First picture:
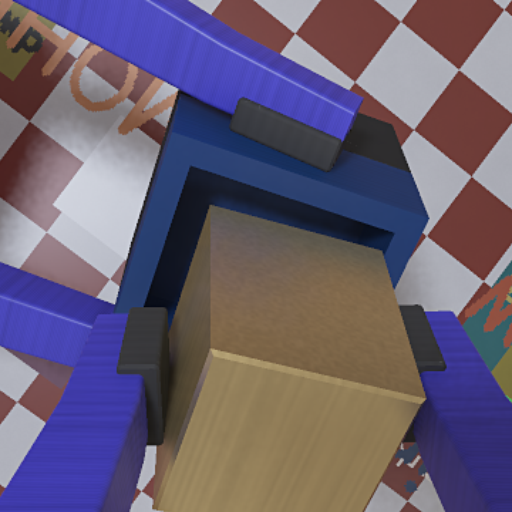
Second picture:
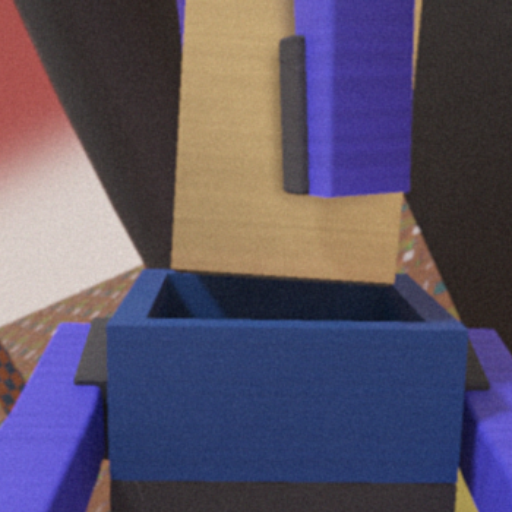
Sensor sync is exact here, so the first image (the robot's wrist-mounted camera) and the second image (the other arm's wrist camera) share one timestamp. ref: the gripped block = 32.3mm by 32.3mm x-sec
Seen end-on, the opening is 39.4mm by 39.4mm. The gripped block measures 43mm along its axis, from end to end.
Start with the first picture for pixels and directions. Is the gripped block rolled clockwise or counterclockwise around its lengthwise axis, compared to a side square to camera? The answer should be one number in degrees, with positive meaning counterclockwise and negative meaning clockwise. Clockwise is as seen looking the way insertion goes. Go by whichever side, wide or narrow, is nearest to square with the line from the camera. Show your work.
Across its leading end, its midline runs from (189, 279) to (345, 318)
Square to the camera, that would run from (186, 307) to (351, 291)
So it's rolled about 23° clockwise
So: -23
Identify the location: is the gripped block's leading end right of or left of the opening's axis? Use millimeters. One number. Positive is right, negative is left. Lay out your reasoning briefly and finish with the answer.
Leading end at (269, 299), opening at (258, 290)
Gap along the axis ≈ 3.8 mm
Pushed straight in, it lands at (268, 289)
Its miss has a component of 10.4 px right
Scale that way ≈ 5.24 px/mm
Offset = 10.4 / 5.24 = 2.0 mm
So: 2.0
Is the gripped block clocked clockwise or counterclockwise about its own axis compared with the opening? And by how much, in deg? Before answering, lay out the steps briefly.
Across its leading end, its midline runs from (189, 279) to (345, 318)
Matched to the opening, that would run from (189, 277) to (345, 320)
So it's rolled about 2° counterclockwise
So: 2 degrees counterclockwise
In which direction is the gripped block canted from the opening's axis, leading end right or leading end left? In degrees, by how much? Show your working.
Leading end at (269, 299)
30 mm back along its center line: (278, 401)
If it were straight, that would be at (271, 391)
The difference has a component of 6.8 px right
At about 6.25 px/mm, that's 6.8 / 6.25 = 1.1 mm
Its tail end leans asin(1.1 / 30) = 2° that way, so its leading end points left
So: 2 degrees left
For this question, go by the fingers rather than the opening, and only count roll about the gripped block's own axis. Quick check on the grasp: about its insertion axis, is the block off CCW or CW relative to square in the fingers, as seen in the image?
CW
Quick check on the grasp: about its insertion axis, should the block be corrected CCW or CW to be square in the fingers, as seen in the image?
CCW
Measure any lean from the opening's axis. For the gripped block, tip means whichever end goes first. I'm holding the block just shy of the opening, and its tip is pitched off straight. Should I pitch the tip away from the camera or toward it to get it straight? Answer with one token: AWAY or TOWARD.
AWAY
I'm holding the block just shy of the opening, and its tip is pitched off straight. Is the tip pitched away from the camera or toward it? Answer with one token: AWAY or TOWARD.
TOWARD
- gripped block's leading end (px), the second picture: (275, 269)
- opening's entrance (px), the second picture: (281, 295)
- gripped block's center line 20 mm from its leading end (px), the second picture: (285, 142)
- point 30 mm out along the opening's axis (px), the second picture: (285, 101)
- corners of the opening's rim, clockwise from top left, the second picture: (167, 273), (385, 277), (426, 322), (145, 318)
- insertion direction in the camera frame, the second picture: [-0.02, 0.97, 0.24]
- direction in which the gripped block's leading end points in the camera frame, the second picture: [-0.07, 0.98, 0.18]
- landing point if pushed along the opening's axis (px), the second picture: (275, 293)
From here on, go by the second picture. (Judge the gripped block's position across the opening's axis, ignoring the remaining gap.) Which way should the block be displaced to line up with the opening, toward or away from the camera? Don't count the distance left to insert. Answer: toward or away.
toward
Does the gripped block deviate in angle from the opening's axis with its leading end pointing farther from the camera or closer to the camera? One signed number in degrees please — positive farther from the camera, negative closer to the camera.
-3
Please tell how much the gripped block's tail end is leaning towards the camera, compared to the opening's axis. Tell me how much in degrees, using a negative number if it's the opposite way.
-3
